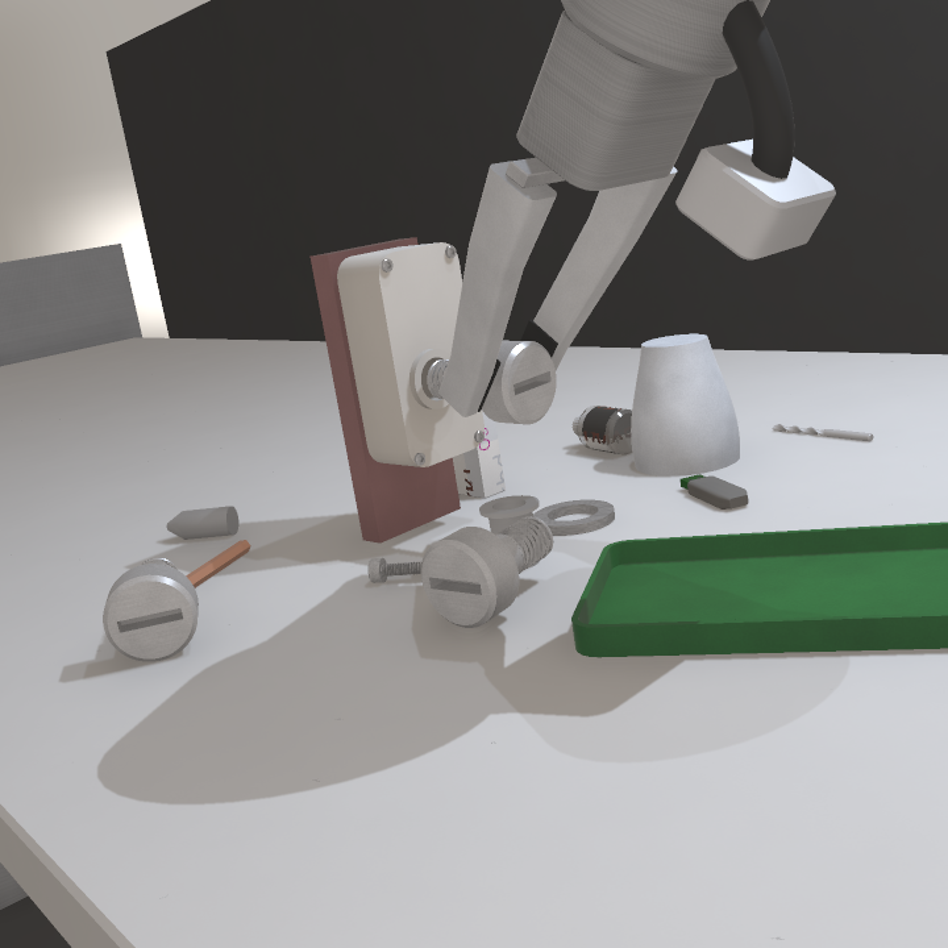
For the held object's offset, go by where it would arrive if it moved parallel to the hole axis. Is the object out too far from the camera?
No
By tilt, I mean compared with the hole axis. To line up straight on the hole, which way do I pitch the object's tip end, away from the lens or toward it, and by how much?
Away from the lens, 2°
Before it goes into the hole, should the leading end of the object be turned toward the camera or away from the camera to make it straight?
away
